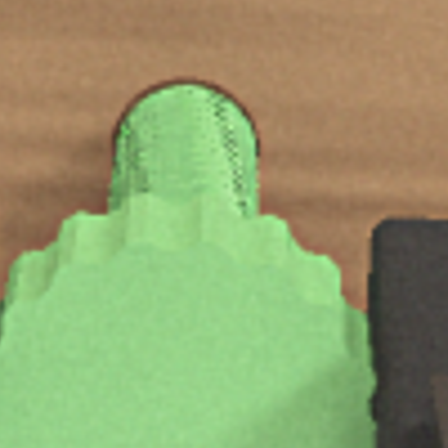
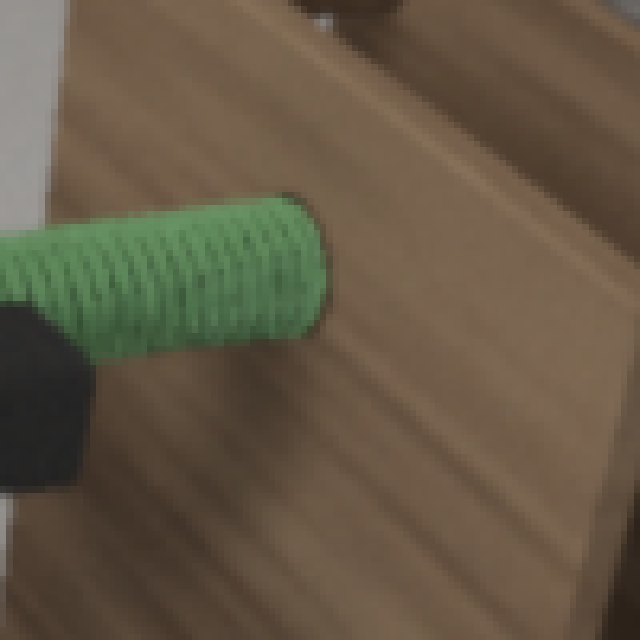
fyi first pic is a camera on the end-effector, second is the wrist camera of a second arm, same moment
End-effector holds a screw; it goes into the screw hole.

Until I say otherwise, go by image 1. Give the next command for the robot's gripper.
It's lined up and straight, so slide it straight in.
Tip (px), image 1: (185, 150)
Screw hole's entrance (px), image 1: (185, 149)
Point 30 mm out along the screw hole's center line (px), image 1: (171, 394)
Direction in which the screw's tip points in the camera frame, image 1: [0.00, -0.17, 0.99]
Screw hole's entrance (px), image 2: (293, 265)
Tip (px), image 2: (291, 265)
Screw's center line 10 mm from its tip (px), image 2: (137, 286)
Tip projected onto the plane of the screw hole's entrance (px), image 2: (293, 265)
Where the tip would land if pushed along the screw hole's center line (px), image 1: (185, 149)
